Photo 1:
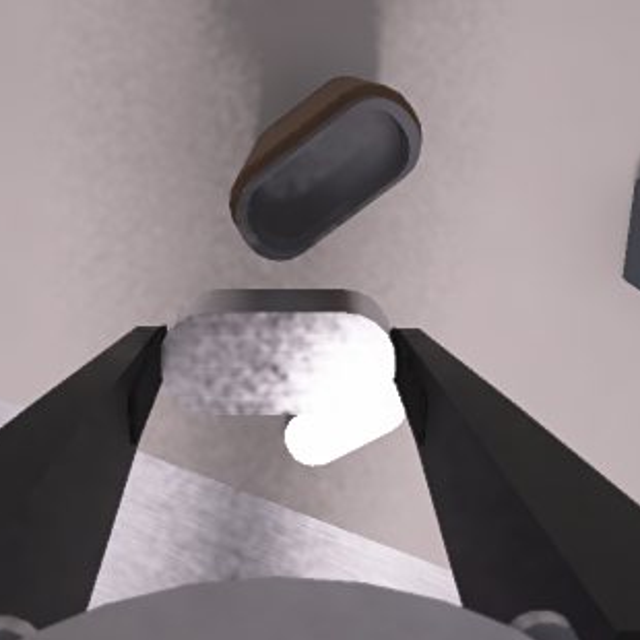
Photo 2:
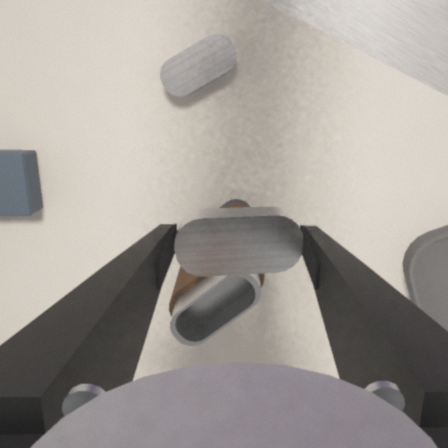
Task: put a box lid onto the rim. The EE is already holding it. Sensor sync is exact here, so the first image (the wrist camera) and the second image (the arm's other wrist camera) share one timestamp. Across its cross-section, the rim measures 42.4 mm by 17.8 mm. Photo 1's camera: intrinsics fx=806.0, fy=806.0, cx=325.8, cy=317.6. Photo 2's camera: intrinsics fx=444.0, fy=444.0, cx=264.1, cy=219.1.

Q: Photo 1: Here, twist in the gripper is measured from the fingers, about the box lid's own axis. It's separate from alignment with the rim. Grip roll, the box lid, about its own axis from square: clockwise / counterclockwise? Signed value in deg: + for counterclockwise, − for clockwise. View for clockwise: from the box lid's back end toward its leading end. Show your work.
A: Across its leading end, its midline runs from (175, 337) to (389, 337)
Square in the fingers, that would run from (175, 333) to (389, 340)
So it's rolled about 2° counterclockwise
=> +2
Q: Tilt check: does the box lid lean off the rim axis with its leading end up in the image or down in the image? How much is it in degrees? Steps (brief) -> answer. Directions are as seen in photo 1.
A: Leading end at (282, 337)
10 mm back along its center line: (279, 354)
If it were straight, that would be at (281, 352)
The difference has a component of 1.5 px down in the image
At about 4.62 px/mm, that's 1.5 / 4.62 = 0.3 mm
Its back end leans asin(0.3 / 10) = 2° that way, so its leading end points up in the image
=> Up, 2°
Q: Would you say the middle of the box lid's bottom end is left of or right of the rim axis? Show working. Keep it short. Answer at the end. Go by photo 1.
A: Leading end at (282, 337), rim at (327, 182)
Gap along the axis ≈ 1.4 mm
Pushed straight on, it lands at (282, 335)
Its miss has a component of 46.2 px left
Scale that way ≈ 4.74 px/mm
Offset = 46.2 / 4.74 = 9.7 mm
=> Left
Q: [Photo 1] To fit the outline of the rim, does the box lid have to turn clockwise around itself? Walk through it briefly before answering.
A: Across its leading end, its midline runs from (175, 337) to (389, 337)
Matched to the rim, that would run from (200, 394) to (369, 275)
So it's rolled about 36° clockwise
=> No
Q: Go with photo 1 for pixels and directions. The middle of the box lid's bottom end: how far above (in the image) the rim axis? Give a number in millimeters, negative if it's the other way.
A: -33.0
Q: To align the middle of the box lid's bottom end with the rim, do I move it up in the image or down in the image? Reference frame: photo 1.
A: Up
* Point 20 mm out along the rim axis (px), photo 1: (331, 197)
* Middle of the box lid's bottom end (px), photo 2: (237, 234)
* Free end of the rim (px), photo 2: (215, 309)
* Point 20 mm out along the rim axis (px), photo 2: (213, 335)
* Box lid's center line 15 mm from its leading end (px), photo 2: (240, 245)
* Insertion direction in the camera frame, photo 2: [-0.07, -0.27, 0.96]
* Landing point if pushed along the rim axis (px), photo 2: (237, 233)
